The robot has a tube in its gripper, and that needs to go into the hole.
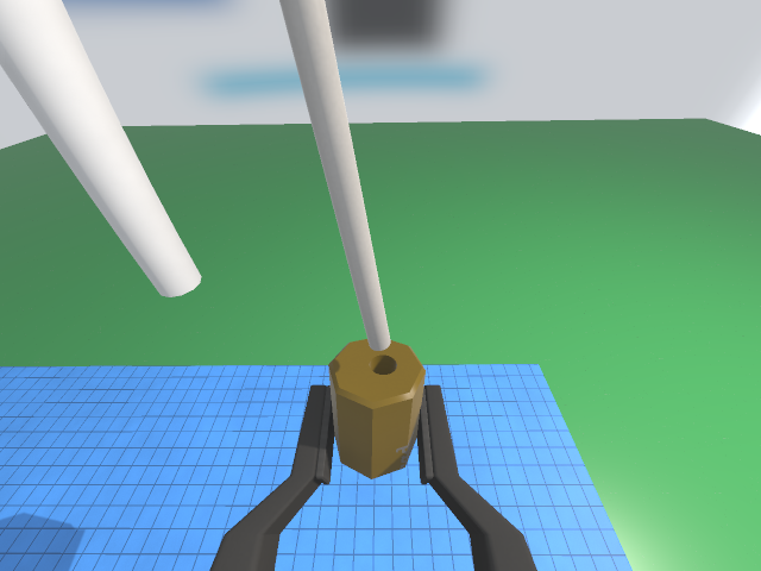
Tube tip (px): (379, 342)
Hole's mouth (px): (383, 364)
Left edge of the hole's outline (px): (369, 364)
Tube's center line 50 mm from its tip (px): (339, 163)
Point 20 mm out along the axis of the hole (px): (385, 312)
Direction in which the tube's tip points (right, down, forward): [0.15, 0.80, 0.59]
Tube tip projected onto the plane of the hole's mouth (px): (378, 371)
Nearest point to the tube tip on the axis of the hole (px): (384, 335)
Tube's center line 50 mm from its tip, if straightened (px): (385, 154)

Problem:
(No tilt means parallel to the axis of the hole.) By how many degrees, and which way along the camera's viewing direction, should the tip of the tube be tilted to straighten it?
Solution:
8° toward the camera

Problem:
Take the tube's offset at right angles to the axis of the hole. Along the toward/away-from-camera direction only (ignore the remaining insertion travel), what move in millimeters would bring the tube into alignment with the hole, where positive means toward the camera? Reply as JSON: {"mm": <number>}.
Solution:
{"mm": -3.1}

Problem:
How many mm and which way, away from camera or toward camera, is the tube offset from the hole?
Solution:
3.1 mm toward the camera.

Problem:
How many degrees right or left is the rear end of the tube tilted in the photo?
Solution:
10° left.
